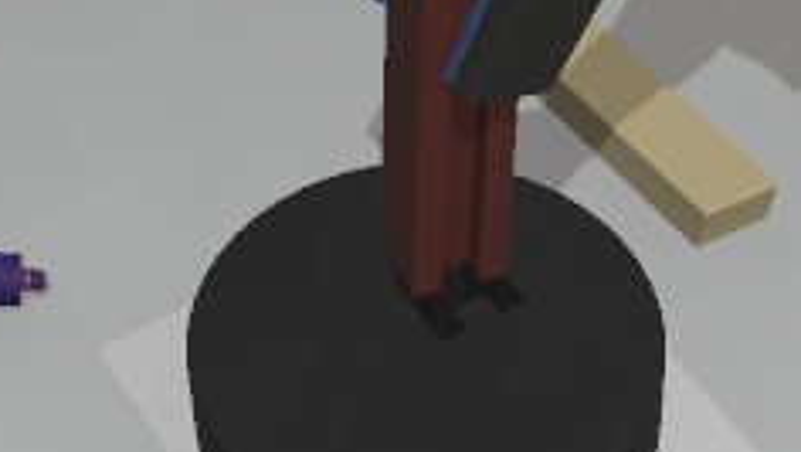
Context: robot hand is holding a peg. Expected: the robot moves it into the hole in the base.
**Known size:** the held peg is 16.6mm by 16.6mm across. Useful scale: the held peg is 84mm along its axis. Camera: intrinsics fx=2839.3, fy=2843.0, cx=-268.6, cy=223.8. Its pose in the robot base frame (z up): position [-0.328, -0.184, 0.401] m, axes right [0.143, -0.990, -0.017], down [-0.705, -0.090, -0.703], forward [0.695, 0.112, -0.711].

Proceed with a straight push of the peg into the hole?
No. Swing the peg's tail end 2 degrees to the left and 2 degrees nearer to the camera, pivoting on its tip. Turn it 12 degrees anticlockwise, as seen from its tail end. Shift the peg 2.5 mm to the right and 0.6 mm nearer to the camera. Then push it straight in.

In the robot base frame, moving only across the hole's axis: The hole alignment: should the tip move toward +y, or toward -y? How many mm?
-y, 2.5 mm

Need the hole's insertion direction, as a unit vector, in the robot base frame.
[0.10, -0.17, -0.98]

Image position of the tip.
(442, 251)

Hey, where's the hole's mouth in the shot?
(457, 289)

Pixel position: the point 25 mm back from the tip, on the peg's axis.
(447, 154)

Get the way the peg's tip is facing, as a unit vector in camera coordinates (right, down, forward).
[0.15, 0.66, 0.73]

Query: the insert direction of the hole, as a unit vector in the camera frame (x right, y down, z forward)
[0.20, 0.63, 0.75]

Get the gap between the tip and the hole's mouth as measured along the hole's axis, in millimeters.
9.9 mm

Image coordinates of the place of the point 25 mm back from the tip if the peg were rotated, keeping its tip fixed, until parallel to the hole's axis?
(440, 158)

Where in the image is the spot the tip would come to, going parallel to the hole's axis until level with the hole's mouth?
(443, 286)
